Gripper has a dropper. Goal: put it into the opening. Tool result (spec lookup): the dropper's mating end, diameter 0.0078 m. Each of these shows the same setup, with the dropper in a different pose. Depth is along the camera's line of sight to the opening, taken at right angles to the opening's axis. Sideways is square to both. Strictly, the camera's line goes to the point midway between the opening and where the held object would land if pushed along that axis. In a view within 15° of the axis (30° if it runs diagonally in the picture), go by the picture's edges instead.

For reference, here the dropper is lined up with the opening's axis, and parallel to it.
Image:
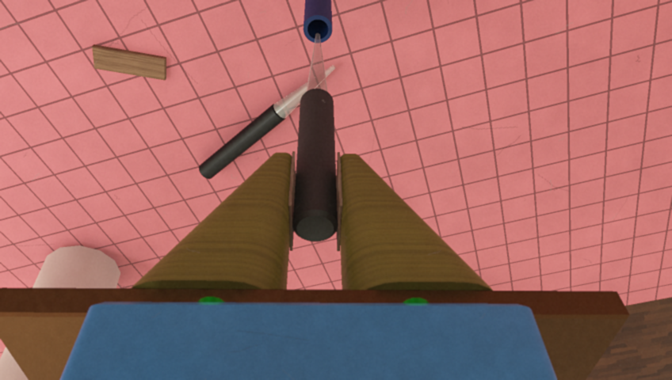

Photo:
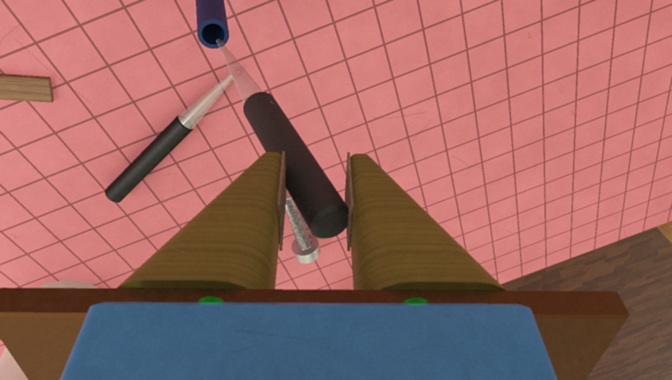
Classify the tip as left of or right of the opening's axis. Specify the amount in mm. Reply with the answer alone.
Right, 2 mm
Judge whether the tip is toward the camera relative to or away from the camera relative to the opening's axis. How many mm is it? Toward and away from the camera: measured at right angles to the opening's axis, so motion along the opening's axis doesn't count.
Away, 2 mm
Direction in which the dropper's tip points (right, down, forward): [-0.41, -0.61, 0.68]

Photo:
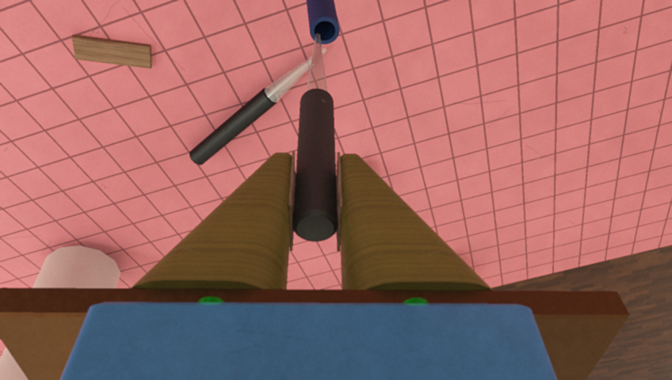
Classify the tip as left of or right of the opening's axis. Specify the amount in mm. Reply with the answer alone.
Left, 3 mm
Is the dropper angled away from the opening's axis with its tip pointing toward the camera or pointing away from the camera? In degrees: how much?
Away, 6°
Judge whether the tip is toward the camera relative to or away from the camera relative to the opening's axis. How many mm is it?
Away, 1 mm
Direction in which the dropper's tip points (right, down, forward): [-0.02, -0.65, 0.76]

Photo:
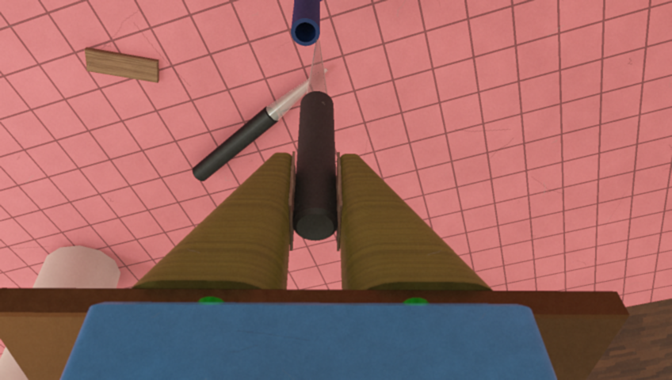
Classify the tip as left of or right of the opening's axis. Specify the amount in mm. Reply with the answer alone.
Right, 5 mm
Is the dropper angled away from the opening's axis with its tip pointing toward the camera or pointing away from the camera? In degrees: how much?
Away, 1°
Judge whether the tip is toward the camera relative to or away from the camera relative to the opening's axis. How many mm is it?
Away, 1 mm
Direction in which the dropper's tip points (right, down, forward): [-0.02, -0.63, 0.77]

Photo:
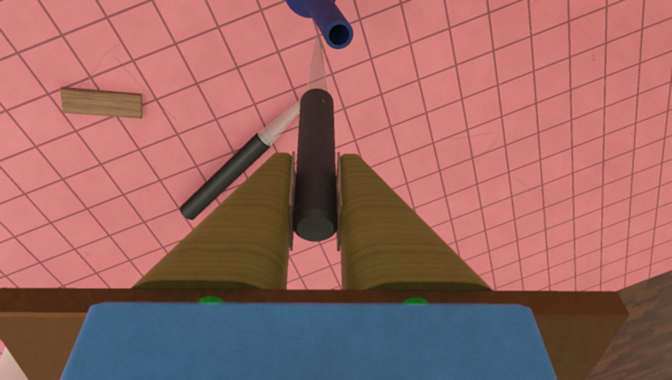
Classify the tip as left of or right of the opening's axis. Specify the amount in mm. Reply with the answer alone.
Left, 7 mm
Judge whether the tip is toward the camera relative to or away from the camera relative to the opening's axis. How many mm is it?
Toward, 5 mm
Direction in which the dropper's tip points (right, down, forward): [-0.02, -0.65, 0.76]

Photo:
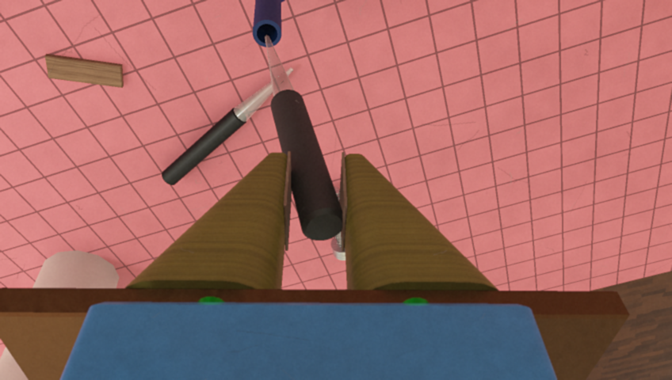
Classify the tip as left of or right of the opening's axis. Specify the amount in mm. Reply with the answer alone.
0 mm
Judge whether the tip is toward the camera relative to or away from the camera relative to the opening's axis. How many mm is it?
Toward, 3 mm
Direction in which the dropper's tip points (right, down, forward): [-0.22, -0.64, 0.74]
